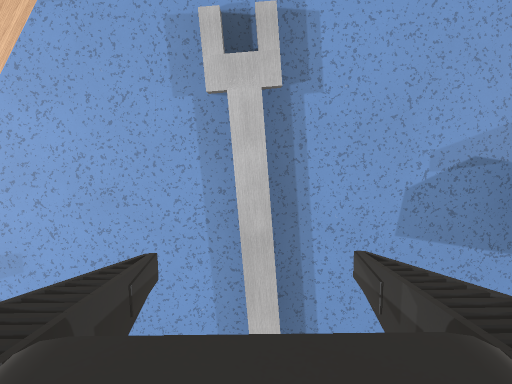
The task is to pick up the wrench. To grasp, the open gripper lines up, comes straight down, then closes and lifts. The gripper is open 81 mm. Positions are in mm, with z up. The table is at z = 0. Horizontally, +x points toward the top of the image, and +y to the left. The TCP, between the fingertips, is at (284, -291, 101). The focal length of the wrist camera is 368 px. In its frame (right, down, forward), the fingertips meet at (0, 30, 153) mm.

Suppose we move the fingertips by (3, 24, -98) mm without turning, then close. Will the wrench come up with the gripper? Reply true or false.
true

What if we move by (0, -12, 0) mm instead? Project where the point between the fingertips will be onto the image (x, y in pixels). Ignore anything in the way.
(284, 265)

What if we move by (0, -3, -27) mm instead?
(262, 245)

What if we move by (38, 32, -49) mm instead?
(194, 164)

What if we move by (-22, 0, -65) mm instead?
(255, 262)

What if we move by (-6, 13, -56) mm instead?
(231, 240)

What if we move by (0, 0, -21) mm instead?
(255, 249)

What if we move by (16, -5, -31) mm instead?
(266, 211)

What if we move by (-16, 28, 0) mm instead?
(190, 302)
